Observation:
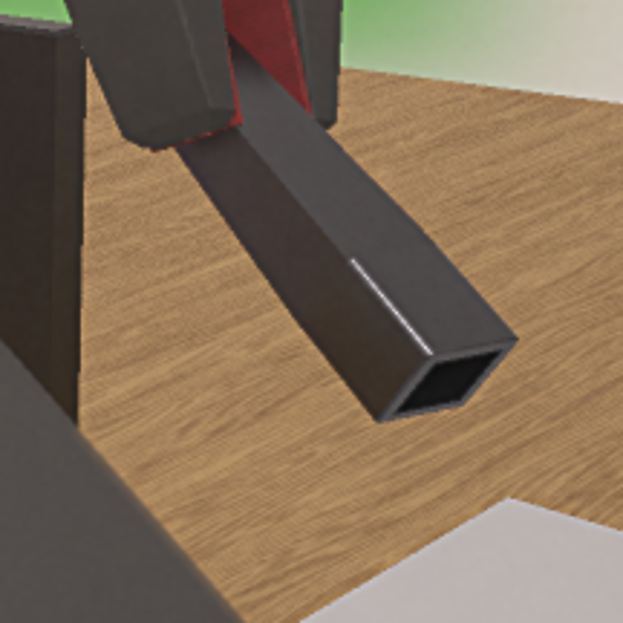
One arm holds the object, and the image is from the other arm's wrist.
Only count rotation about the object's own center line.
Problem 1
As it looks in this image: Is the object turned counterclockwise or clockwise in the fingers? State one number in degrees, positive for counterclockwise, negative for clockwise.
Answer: 16

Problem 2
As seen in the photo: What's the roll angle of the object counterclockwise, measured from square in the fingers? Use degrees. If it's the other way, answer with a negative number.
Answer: 16

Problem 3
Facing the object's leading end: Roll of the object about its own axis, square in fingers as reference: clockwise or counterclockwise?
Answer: Counterclockwise

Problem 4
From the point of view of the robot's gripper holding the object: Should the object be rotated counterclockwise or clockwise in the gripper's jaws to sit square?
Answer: Counterclockwise

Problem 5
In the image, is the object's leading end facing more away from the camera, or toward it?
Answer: Toward
